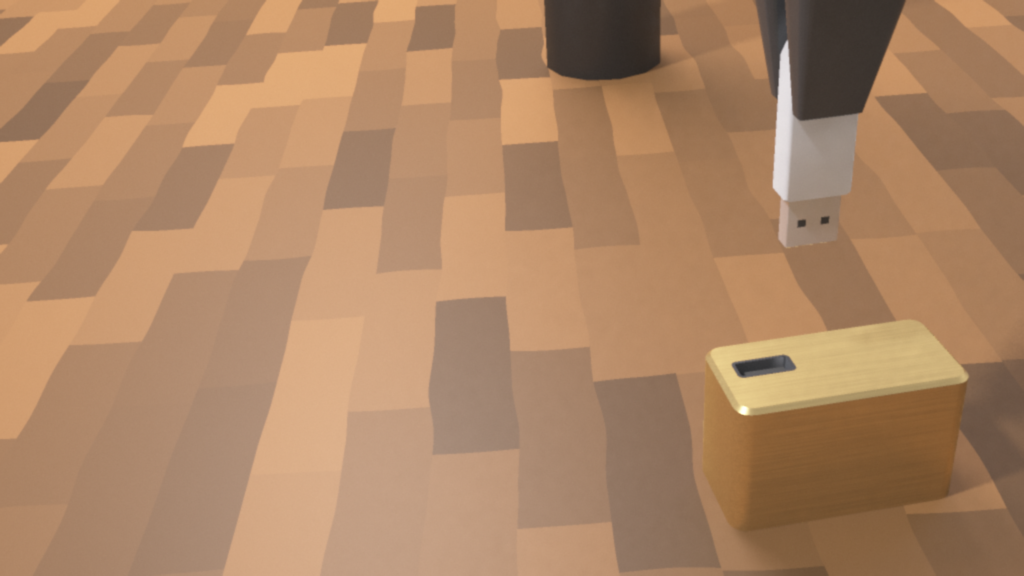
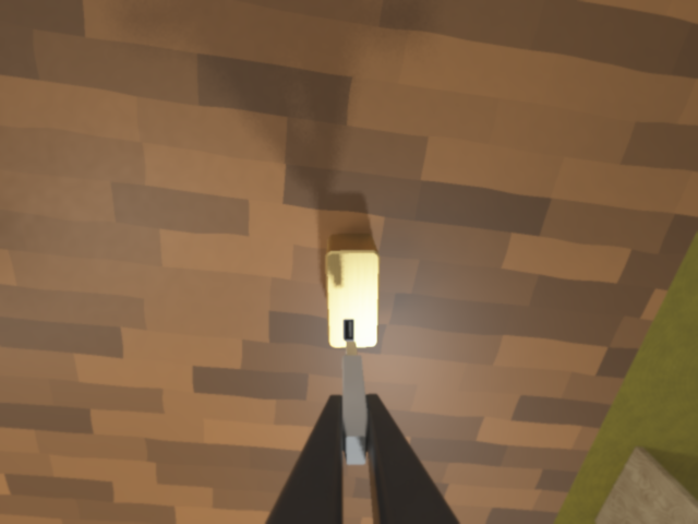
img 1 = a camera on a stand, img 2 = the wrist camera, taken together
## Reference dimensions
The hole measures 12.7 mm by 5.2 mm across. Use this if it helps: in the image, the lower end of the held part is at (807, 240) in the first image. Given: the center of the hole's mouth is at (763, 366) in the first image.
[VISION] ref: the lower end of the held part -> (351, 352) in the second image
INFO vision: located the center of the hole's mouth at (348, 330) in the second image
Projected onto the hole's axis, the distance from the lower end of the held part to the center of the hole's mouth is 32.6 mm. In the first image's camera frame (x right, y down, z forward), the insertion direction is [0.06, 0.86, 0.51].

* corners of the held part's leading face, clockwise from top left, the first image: (777, 239), (829, 232), (837, 241), (785, 248)
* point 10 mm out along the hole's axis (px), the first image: (765, 330)
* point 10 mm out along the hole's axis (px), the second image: (349, 340)
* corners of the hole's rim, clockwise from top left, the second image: (343, 319), (353, 319), (353, 340), (344, 340)
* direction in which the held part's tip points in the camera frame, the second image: [-0.02, -0.33, 0.94]
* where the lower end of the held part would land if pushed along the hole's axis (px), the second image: (349, 316)
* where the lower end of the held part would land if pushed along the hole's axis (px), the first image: (798, 361)
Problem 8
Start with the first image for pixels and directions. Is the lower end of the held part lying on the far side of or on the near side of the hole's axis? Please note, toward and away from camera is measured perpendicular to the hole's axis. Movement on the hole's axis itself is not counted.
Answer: far side
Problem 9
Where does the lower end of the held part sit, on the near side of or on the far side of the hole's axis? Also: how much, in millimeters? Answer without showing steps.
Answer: far side, 3 mm
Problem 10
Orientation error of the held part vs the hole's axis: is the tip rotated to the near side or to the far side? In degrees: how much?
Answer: 0°
